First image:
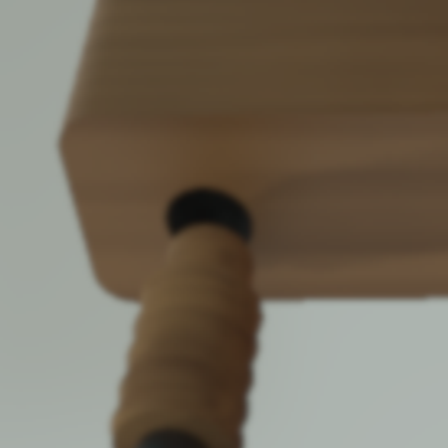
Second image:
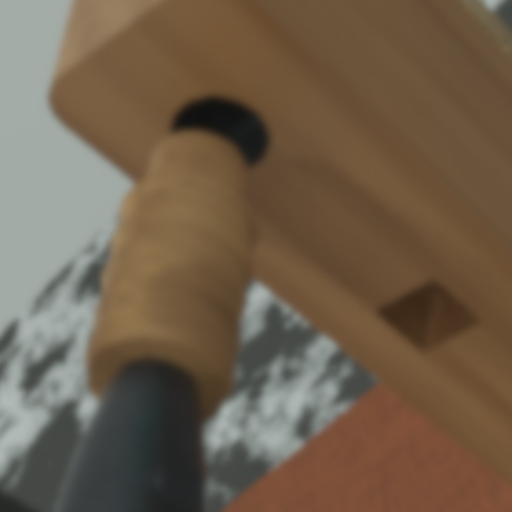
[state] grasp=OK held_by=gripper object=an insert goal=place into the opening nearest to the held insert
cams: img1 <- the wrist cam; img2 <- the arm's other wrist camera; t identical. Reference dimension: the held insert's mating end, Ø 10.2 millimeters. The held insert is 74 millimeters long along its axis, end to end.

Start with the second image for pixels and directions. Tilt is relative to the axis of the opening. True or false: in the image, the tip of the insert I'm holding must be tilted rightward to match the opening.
False
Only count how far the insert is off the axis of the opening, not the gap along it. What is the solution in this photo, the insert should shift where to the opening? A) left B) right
B
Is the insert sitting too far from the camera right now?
Yes
